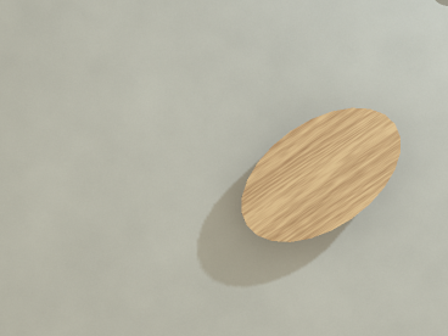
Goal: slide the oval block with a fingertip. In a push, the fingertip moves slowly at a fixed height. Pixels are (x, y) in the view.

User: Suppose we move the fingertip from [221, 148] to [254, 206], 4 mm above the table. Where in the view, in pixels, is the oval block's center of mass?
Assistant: [319, 175]

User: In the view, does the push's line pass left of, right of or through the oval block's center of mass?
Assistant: Left of it

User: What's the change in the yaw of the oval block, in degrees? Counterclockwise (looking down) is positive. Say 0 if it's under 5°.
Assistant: 18
